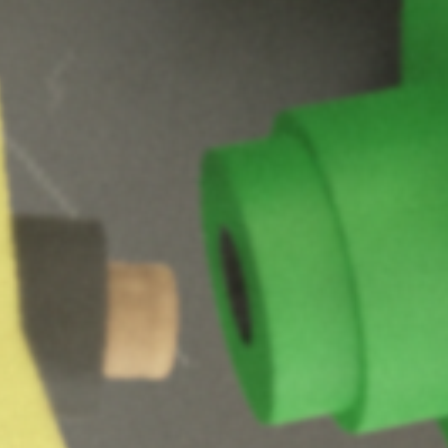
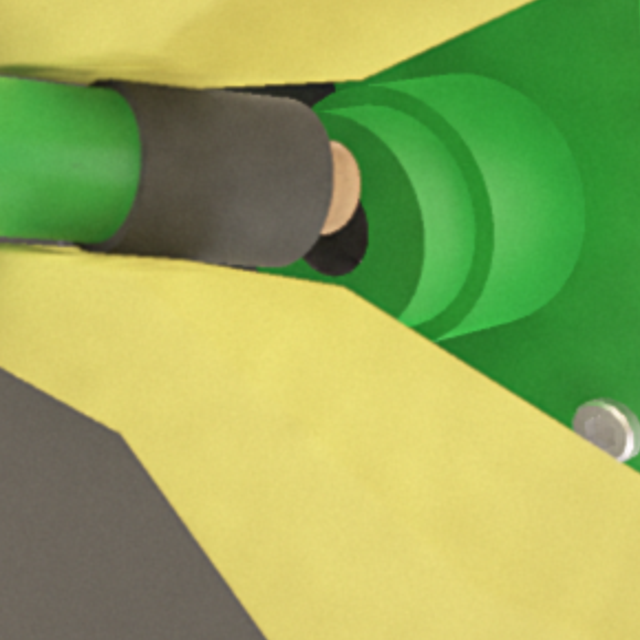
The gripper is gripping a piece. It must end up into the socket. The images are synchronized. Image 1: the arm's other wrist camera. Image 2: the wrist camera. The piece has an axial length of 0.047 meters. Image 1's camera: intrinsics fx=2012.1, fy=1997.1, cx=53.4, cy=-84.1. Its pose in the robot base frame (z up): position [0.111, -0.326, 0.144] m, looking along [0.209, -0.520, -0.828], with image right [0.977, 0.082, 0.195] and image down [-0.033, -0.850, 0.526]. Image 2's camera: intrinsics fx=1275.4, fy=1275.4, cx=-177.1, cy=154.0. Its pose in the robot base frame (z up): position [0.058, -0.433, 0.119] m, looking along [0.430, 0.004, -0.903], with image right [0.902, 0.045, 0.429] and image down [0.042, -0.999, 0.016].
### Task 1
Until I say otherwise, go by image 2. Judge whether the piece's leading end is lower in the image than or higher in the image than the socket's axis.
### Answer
higher
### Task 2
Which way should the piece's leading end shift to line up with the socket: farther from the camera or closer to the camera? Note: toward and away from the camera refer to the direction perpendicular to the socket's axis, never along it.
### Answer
farther
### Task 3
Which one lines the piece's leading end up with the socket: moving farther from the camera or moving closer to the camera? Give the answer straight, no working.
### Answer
farther
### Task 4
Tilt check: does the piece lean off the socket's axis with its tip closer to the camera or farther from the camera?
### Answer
closer
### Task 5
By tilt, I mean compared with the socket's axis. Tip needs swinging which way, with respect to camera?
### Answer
Away from the camera.
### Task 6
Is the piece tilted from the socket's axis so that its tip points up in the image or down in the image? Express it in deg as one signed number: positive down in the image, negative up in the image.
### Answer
+13
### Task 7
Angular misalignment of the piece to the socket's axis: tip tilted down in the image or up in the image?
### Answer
down
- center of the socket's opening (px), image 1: (235, 285)
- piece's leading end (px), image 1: (166, 321)
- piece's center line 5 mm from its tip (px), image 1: (102, 318)
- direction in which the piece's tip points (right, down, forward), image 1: [0.99, 0.07, 0.13]
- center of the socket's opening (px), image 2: (327, 225)
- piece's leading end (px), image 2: (328, 187)
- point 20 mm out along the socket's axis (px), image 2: (171, 256)
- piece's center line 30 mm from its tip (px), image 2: (37, 160)
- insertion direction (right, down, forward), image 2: [0.90, -0.12, 0.42]
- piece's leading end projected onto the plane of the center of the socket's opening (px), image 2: (385, 177)
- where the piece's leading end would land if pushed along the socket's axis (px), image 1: (259, 302)
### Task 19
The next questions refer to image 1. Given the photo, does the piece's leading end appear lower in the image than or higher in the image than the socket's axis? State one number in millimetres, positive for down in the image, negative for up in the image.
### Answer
+2
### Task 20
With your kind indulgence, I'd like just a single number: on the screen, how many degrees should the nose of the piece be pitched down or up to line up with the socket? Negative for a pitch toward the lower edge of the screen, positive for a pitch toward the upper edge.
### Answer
+13°
